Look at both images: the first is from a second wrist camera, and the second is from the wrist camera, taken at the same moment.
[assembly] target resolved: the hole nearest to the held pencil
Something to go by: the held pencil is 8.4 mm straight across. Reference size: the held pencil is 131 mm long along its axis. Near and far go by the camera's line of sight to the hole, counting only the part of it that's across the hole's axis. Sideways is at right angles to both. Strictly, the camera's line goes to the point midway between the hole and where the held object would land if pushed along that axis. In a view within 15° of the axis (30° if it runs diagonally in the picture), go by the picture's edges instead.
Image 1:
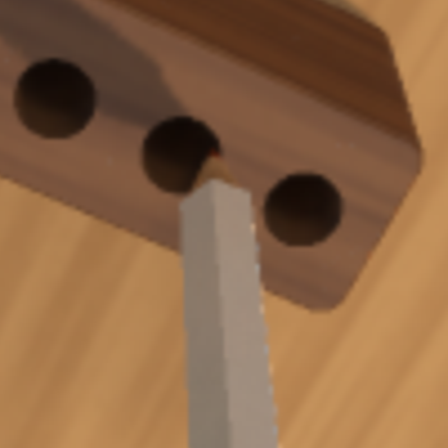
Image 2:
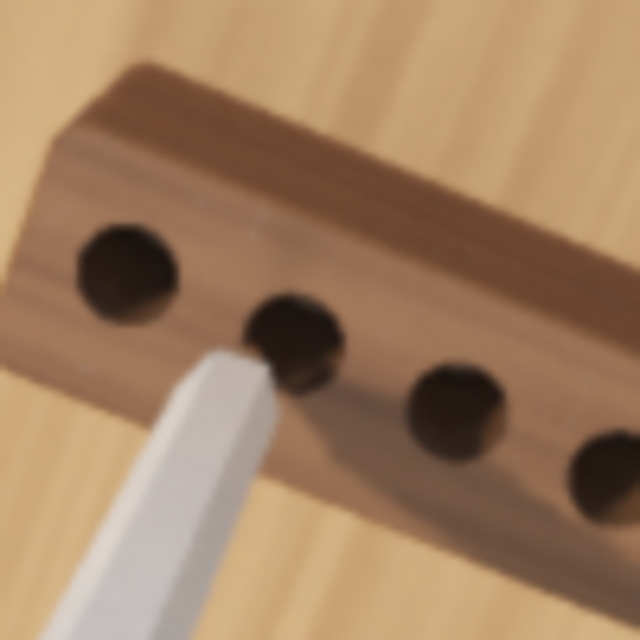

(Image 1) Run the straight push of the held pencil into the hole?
Not yet. Shift the held pencil 4 mm to the left. Then push it straight in.
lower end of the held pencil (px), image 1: (212, 153)
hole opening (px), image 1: (181, 156)
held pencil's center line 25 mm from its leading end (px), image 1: (220, 253)
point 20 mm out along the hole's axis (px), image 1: (184, 234)
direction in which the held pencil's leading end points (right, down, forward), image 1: [0.02, -0.63, 0.78]
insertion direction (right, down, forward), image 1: [0.02, -0.63, 0.78]
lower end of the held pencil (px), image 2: (252, 350)
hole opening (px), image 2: (293, 344)
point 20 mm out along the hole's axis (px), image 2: (268, 404)
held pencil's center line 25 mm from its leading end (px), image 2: (216, 427)
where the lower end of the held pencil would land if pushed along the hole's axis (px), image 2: (253, 349)
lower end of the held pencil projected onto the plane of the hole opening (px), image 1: (212, 152)
